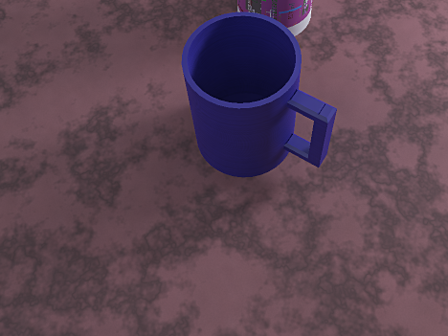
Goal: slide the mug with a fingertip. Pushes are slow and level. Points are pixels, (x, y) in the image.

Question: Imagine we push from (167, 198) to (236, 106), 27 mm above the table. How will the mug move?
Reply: It slides, and turns clockwise by about 55° (seen from above).
